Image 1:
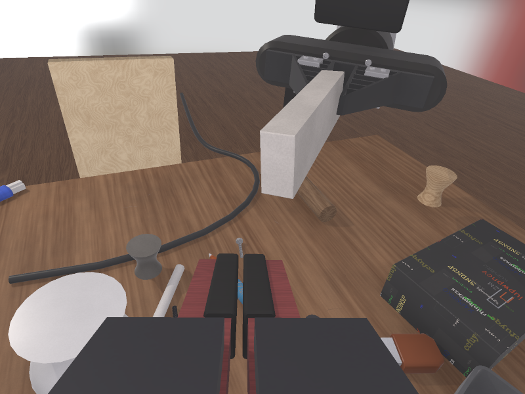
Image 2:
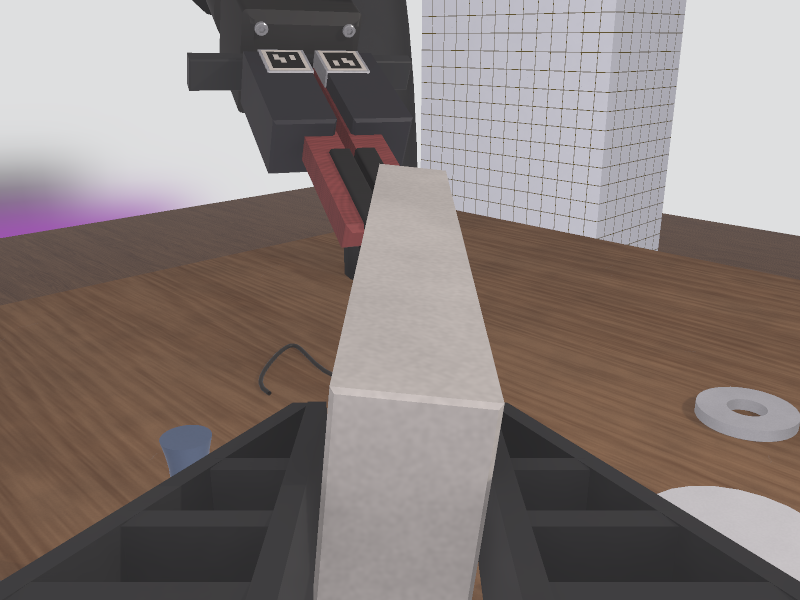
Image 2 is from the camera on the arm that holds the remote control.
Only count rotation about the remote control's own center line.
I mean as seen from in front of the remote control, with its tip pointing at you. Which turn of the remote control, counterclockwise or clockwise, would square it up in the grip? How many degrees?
5.9° clockwise

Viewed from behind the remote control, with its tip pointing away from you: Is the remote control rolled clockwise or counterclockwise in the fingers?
Clockwise

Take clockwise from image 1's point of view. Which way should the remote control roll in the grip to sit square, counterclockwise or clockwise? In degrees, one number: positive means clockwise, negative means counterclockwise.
5.9
